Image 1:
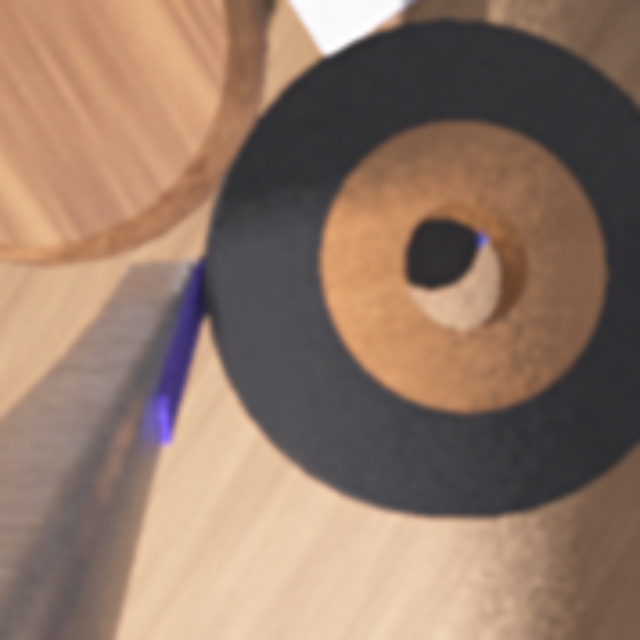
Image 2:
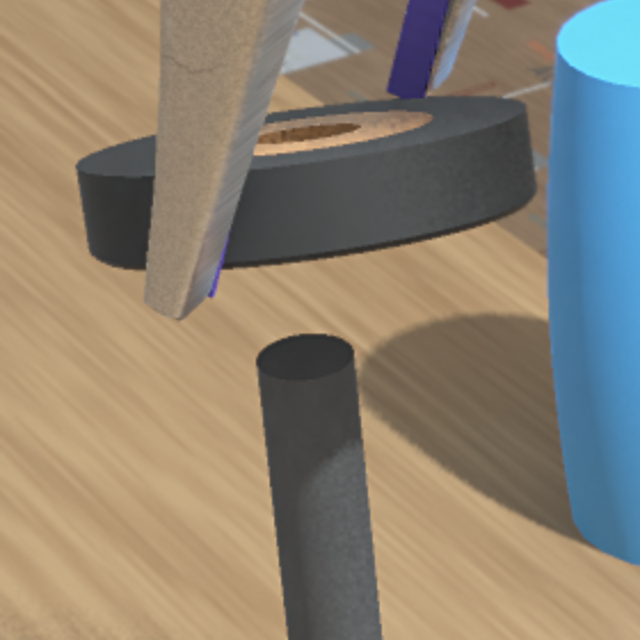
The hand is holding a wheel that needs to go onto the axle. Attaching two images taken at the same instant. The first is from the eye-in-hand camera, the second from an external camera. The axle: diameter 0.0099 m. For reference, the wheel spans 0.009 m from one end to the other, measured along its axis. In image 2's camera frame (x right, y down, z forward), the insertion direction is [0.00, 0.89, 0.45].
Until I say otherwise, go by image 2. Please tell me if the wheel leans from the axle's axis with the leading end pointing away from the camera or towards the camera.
Towards

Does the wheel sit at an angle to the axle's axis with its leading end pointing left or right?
Right

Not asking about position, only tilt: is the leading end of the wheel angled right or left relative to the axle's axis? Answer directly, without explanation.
Right
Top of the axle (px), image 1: [431, 242]
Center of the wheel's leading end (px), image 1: [441, 277]
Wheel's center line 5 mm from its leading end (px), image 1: [454, 271]
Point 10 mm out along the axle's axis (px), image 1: [430, 249]
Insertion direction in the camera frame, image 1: [-0.01, -0.07, 1.00]
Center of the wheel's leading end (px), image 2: [317, 225]
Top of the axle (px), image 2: [305, 356]
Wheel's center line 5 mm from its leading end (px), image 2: [310, 176]
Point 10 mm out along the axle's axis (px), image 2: [296, 270]
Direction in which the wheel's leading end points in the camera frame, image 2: [0.11, 0.98, 0.17]
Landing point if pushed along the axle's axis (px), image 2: [330, 355]
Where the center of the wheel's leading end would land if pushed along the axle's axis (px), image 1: [441, 265]

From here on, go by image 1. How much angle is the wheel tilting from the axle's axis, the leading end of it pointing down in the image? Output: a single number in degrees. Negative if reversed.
11

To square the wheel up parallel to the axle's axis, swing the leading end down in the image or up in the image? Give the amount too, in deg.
Up, 11 degrees
